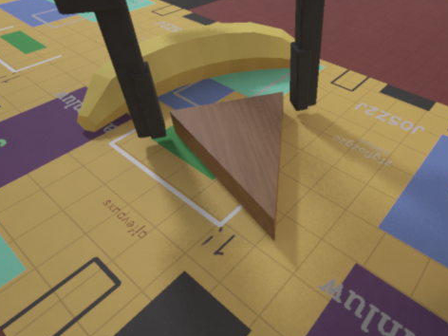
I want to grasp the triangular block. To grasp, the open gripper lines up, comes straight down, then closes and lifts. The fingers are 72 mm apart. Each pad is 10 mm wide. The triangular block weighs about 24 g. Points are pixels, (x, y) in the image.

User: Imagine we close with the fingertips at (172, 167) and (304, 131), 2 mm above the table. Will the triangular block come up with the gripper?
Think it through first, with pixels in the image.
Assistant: Way in: clear.
The fingers overlap it by 13 mm from their tips.
Width at the pads: 47 mm
Once gripped, the pads press on it about 20° from head-on.
Weight: about 24 g
Center of mass: (241, 142), 1 mm horizontally from the middle of where it's gripped
The pads can hold that.
Answer: Yes.
